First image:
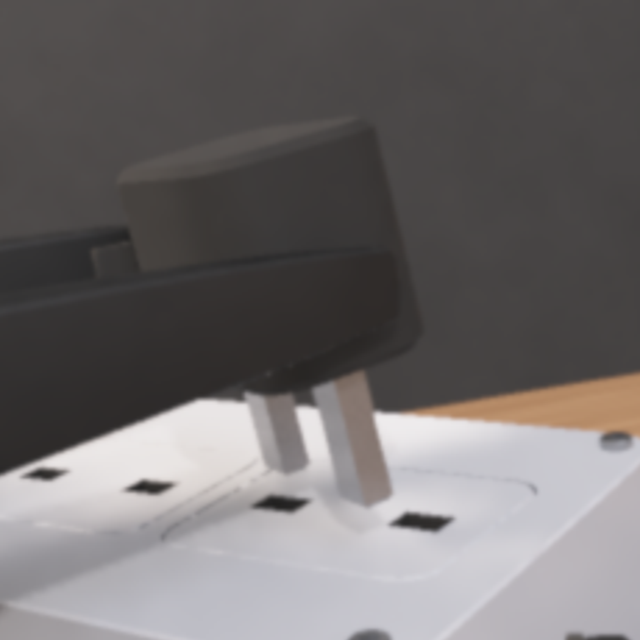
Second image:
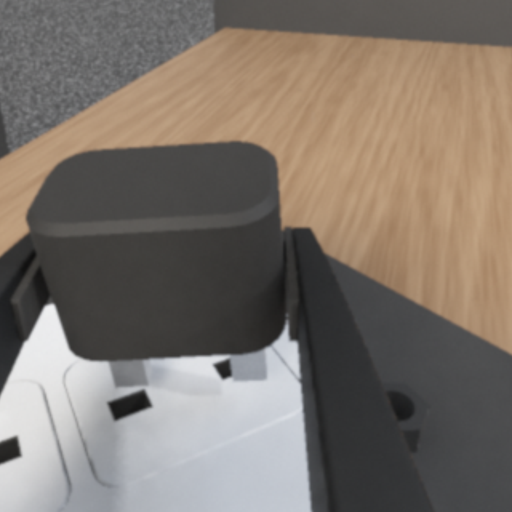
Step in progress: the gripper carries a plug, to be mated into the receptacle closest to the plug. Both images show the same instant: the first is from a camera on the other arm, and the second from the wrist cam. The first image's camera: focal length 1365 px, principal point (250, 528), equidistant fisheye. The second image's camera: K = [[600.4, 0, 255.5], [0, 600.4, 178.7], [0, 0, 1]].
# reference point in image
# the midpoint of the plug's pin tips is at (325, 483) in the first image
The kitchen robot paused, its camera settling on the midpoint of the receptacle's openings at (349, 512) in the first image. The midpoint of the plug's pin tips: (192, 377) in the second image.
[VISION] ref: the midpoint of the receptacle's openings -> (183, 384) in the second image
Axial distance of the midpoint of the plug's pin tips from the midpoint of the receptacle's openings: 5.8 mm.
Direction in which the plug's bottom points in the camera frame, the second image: [0.07, 0.85, 0.52]
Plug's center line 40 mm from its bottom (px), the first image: (244, 176)
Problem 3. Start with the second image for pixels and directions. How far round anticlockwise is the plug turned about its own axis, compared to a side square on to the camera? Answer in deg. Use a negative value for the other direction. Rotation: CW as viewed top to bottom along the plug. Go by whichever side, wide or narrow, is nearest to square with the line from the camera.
-13
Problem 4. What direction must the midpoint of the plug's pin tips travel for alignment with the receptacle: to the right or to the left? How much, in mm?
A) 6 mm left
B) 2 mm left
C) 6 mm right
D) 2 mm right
B
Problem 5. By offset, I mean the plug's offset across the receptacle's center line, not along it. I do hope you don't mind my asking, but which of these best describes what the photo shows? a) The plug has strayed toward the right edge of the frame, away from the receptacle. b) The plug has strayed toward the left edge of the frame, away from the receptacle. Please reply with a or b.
a
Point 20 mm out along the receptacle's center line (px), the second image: (178, 303)
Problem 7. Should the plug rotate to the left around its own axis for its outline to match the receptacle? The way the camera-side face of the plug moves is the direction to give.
No
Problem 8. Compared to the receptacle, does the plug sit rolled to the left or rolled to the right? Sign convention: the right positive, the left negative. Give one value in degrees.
-28
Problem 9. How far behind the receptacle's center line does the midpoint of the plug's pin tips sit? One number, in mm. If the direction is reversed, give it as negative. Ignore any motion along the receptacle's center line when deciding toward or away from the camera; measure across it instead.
-4
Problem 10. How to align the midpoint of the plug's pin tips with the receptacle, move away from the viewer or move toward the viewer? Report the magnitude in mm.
Away, 4 mm
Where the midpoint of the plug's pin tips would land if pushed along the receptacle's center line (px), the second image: (193, 399)
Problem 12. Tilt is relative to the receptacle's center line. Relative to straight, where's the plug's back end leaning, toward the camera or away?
It's leaning toward the camera.
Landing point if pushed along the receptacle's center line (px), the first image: (331, 525)
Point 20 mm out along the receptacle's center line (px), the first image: (330, 365)
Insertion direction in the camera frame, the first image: [0.14, 0.92, 0.36]
